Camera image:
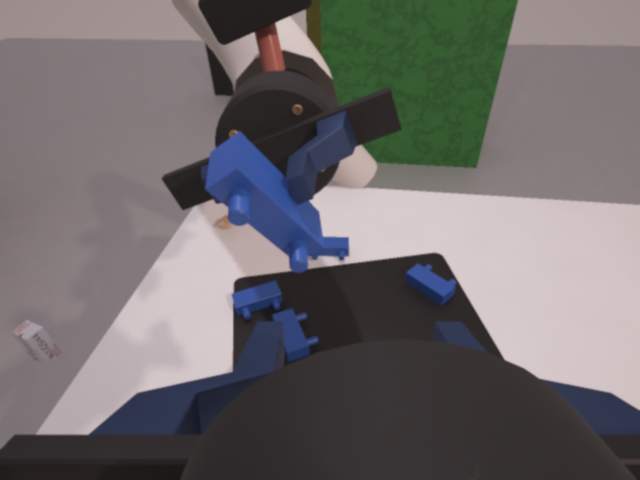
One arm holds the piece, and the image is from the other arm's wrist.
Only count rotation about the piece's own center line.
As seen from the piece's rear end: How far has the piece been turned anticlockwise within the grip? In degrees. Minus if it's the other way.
-14
